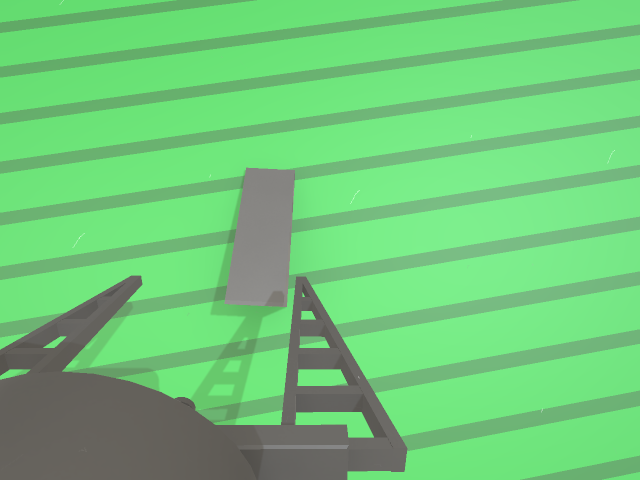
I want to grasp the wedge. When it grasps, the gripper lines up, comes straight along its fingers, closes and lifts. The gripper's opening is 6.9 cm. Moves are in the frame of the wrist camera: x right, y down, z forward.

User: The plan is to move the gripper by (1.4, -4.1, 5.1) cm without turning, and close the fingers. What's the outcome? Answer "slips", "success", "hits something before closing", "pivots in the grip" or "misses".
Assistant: success

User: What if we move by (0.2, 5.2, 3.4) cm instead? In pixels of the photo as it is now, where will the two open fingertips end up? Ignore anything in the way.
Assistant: (176, 370) and (304, 370)

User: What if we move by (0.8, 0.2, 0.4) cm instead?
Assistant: (162, 284) and (313, 284)

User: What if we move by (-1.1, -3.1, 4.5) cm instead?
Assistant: (159, 217) and (281, 218)
